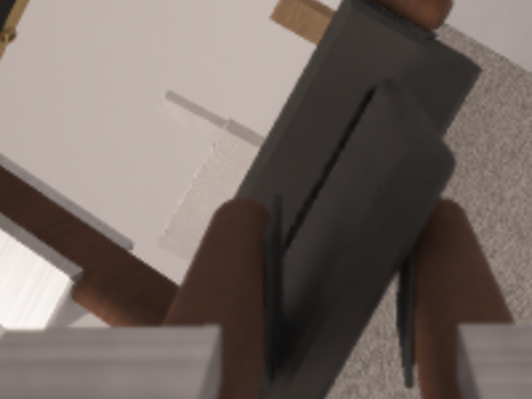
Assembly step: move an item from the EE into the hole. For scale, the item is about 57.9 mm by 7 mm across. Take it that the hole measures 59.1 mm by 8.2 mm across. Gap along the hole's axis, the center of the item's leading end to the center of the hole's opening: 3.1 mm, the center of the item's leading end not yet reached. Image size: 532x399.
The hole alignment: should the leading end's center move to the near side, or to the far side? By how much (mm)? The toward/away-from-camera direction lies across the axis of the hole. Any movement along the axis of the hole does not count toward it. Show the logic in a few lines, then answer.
Leading end at [334, 195], hole at [327, 205]
Gap along the axis ≈ 3.1 mm
Pushed straight in, it lands at [334, 191]
Its miss has a component of 13.9 px to the near side
Scale that way ≈ 4.32 px/mm
Offset = 13.9 / 4.32 = 3.2 mm
=> far side, 3.2 mm
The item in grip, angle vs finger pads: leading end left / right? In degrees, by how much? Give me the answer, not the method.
left, 1°
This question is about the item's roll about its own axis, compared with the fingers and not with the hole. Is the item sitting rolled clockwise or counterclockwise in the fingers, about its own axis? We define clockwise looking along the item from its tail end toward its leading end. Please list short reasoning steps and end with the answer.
Across its leading end, its midline runs from [326, 191] to [343, 200]
Square in the fingers, that would run from [325, 196] to [344, 195]
So it's rolled about 28° clockwise
=> clockwise
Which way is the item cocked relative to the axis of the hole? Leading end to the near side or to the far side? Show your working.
Leading end at [334, 195]
50 mm back along its center line: [336, 299]
If it were straight, that would be at [334, 312]
The difference has a component of 12.9 px to the near side
At about 6.34 px/mm, that's 12.9 / 6.34 = 2.0 mm
Its tail end leans asin(2.0 / 50) = 2° that way, so its leading end points to the far side
=> far side
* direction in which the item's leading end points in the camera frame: [-0.05, -0.11, 0.99]
